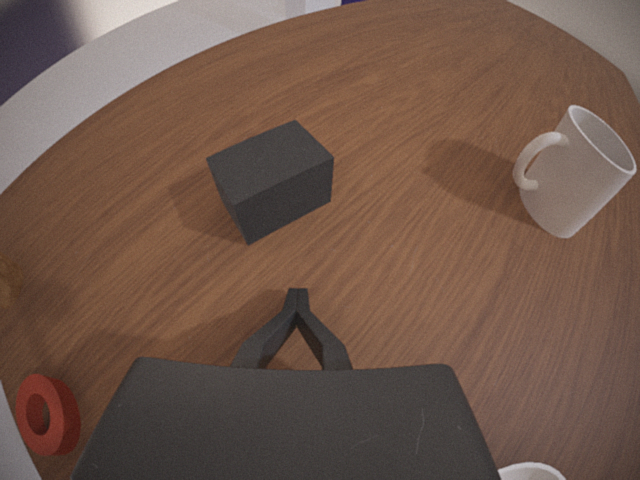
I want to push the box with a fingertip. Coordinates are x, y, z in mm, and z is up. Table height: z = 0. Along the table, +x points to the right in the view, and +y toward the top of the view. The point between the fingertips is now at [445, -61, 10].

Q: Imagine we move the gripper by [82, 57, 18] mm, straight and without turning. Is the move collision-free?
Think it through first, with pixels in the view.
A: Path of the gripper's tip: [298, 296] to [419, 208]
Height above the table: 10 mm to 28 mm
Nothing is in the way.
Answer: Yes.
